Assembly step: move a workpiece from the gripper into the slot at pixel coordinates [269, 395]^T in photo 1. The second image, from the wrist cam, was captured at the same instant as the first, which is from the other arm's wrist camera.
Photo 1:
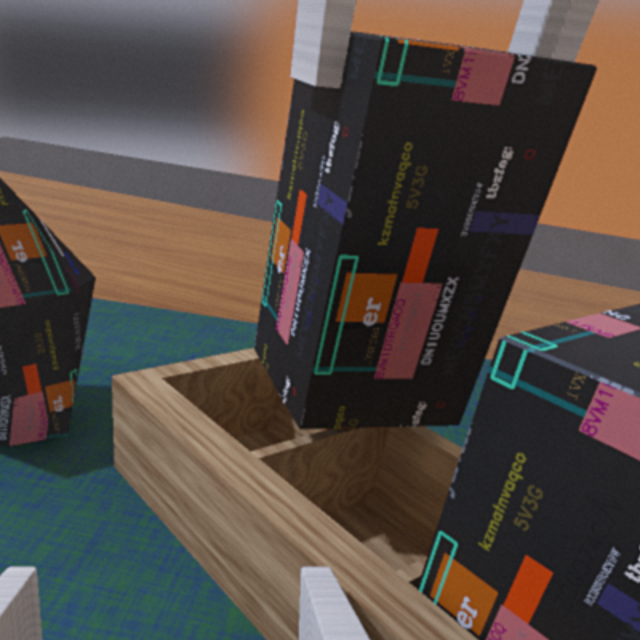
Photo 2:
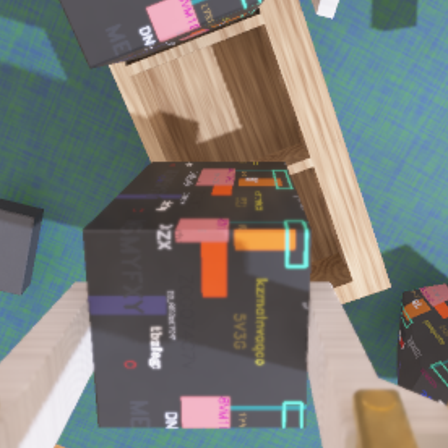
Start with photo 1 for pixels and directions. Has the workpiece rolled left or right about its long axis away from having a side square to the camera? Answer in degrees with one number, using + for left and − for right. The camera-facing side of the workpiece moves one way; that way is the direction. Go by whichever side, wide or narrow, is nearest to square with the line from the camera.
-28
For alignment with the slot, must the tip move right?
No
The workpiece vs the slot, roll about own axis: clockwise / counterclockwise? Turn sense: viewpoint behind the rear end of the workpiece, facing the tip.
Clockwise
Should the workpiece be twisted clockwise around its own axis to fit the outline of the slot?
No
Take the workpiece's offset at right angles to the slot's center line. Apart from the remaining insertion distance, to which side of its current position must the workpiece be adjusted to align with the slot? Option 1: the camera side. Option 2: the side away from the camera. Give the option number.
2
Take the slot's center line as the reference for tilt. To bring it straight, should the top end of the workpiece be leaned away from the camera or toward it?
Lean it 2 degrees away from the camera.
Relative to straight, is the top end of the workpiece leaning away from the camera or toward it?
It leans 2 degrees toward the camera.
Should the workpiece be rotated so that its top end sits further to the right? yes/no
no
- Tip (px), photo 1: x=349, y=386
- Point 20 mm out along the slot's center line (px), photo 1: x=277, y=334
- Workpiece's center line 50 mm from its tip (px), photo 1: x=393, y=211
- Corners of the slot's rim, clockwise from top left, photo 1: x=160, y=378, x=284, y=352, x=383, y=412, x=250, y=451
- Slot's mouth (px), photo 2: x=272, y=247
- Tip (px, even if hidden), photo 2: x=219, y=225
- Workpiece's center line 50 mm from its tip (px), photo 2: x=210, y=275
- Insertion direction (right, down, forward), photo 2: [-0.03, -0.30, 0.95]
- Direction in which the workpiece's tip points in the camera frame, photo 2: [0.00, -0.25, 0.97]
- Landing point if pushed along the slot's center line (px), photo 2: x=219, y=218
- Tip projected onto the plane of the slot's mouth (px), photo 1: x=344, y=410
